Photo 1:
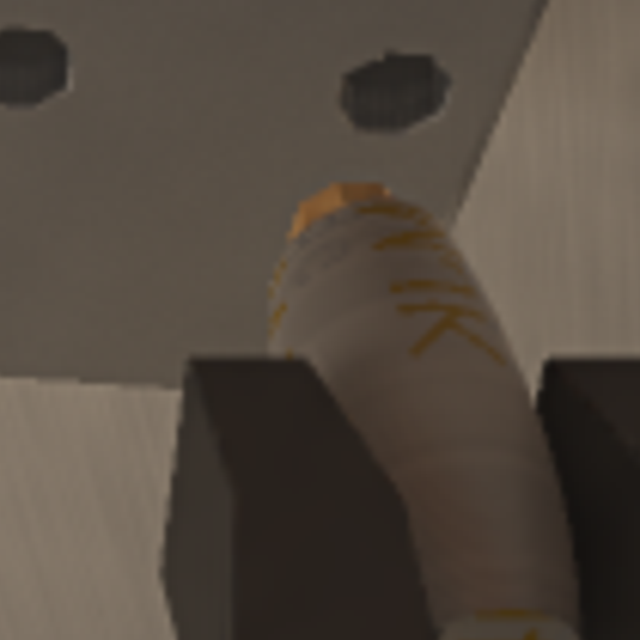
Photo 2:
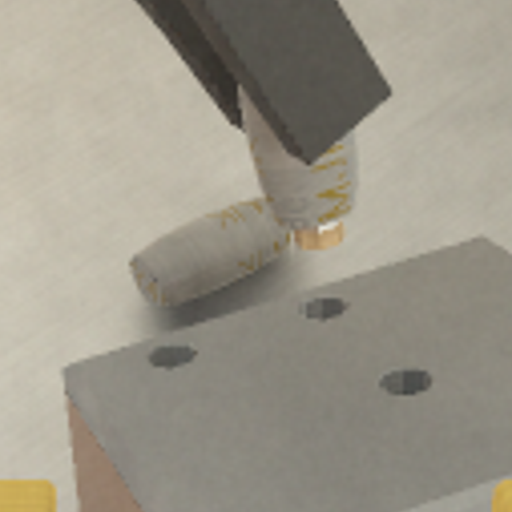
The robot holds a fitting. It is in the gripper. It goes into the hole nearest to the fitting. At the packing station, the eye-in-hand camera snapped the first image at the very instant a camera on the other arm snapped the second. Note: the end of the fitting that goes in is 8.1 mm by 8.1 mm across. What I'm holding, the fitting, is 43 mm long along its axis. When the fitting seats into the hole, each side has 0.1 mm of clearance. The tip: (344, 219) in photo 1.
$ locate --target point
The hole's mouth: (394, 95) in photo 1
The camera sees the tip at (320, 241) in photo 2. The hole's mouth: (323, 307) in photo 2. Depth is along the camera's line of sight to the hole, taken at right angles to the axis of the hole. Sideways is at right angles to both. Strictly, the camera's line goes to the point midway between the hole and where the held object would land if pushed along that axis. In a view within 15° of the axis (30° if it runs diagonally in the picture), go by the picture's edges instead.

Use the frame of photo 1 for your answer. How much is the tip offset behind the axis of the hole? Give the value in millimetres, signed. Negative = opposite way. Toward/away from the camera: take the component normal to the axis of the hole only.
-4.1
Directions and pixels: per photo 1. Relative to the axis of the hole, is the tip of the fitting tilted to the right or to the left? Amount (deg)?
Left, 6°
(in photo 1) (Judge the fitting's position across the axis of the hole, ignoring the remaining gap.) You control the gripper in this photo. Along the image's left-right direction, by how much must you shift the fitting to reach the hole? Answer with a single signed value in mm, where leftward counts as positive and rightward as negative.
-5.1 mm
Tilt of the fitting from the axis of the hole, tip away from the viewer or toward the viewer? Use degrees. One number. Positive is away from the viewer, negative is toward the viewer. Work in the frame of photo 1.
0
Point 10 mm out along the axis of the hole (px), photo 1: (408, 181)
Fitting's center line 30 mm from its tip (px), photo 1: (432, 521)
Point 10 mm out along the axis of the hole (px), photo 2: (318, 259)
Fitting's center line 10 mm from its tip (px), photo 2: (311, 189)
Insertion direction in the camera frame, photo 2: [0.17, 0.86, 0.49]
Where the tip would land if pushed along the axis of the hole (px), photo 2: (328, 324)
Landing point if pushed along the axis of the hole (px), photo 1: (325, 71)
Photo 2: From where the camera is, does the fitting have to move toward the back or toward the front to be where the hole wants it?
back
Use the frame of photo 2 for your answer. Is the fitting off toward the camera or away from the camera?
toward the camera
